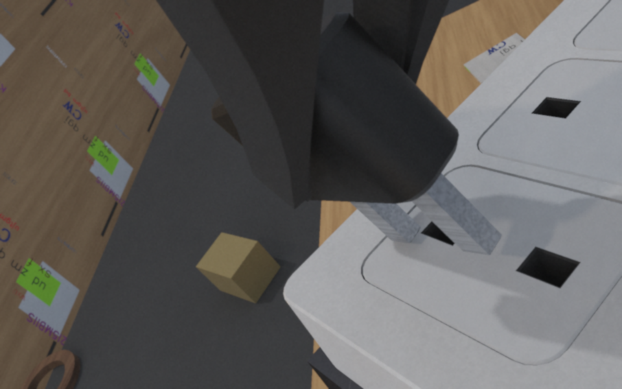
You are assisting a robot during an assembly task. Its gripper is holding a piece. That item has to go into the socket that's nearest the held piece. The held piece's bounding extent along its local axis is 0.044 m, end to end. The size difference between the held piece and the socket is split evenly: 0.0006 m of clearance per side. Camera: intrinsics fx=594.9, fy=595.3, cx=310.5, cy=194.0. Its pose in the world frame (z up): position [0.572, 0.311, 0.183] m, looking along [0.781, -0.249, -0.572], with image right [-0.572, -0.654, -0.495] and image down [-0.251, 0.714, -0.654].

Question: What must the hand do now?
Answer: Swing the piece's tail end 18° to the right and 9° toward the viewer, pivoting on its tip. Shift the piece 7.6 mm to the right and 1.4 mm toward the viewer. Then guide it straight in.
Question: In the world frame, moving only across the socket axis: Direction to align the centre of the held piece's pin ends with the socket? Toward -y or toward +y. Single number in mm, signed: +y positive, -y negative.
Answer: -5.4
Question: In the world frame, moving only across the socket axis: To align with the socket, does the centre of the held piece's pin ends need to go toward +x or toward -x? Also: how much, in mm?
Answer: 5.5 mm -x
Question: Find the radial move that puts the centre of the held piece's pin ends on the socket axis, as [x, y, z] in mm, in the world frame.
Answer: [-5.5, -5.4, -0.5]
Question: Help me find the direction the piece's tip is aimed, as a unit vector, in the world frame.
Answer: [-0.30, -0.09, -0.95]
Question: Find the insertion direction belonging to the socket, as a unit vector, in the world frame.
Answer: [0.00, 0.09, -1.00]
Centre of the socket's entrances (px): x=492, y=246
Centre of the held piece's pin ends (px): x=442, y=239
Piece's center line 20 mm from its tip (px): x=367, y=167
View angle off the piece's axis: 59°
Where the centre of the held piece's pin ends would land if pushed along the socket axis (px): x=450, y=256
